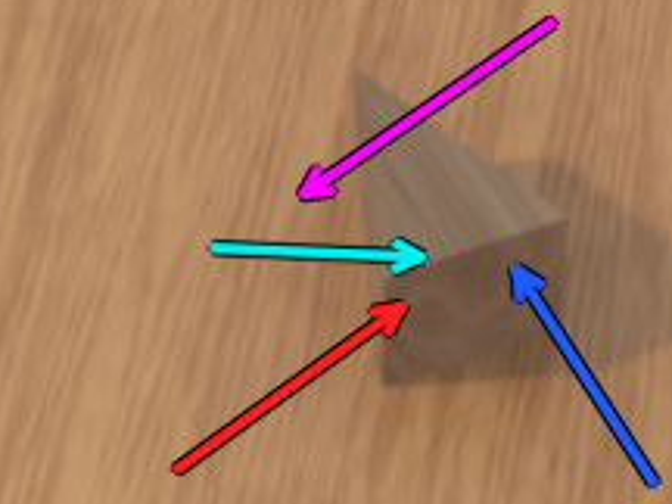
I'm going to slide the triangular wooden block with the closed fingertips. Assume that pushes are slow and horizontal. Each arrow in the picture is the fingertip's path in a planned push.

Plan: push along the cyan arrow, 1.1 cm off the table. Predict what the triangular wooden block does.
It slides along with almost no turn.
